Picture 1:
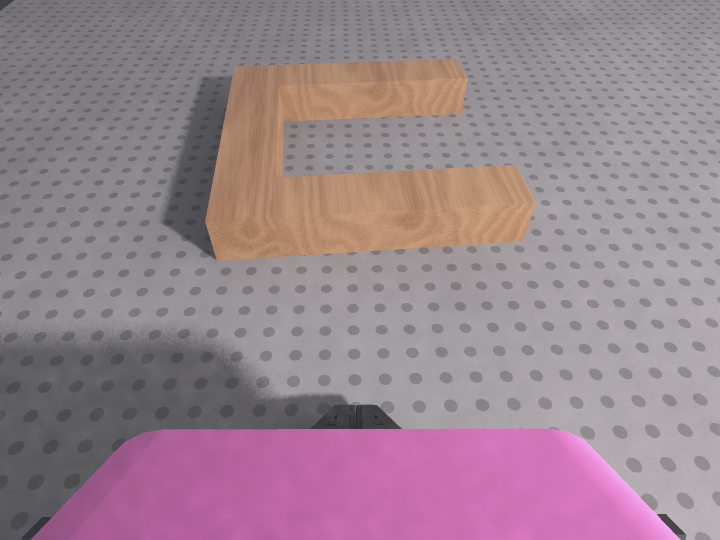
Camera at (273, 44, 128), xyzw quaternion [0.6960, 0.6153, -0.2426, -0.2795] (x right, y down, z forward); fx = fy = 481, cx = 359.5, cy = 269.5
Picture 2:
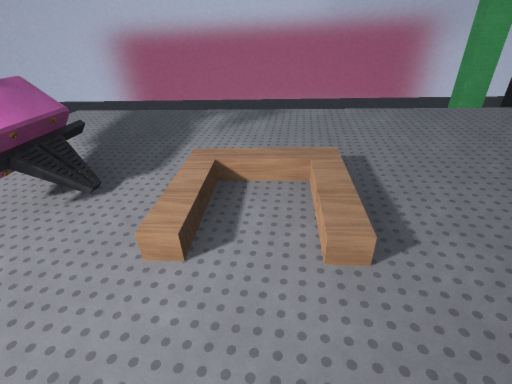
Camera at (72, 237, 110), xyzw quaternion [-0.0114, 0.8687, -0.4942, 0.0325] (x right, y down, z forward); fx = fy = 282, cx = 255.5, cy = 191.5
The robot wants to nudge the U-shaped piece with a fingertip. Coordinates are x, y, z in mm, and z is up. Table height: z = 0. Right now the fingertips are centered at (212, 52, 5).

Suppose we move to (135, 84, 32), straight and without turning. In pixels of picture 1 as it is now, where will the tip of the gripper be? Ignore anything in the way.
(422, 163)

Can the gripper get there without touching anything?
Yes.
